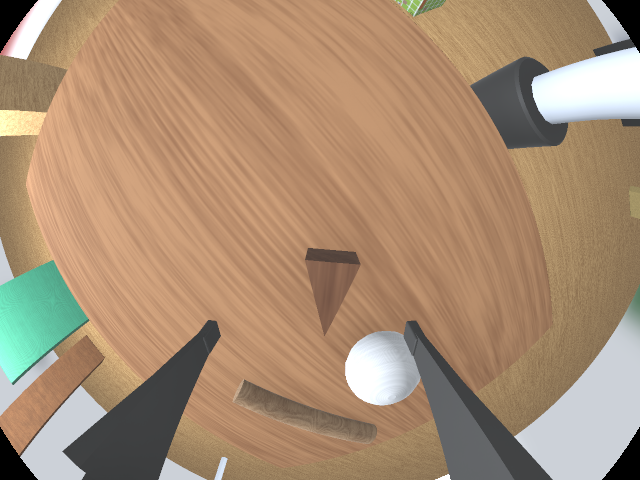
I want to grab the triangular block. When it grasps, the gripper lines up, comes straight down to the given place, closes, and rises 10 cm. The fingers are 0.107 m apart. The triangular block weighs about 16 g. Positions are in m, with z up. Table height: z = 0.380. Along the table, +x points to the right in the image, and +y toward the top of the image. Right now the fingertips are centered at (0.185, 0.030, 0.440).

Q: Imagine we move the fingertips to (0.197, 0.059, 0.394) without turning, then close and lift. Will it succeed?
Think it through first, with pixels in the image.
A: Open fingertips: (253, 258) and (405, 255)
Their height above the table: 0.014 m
Way in: clear.
The fingers overlap it by 0.012 m from their tips.
Width at the pads: 0.034 m
Once gripped, the pads press on it head-on.
Weight: about 16 g
Center of mass: (329, 281), 0.018 m horizontally from the middle of where it's gripped
The pads can hold that.
Answer: Yes
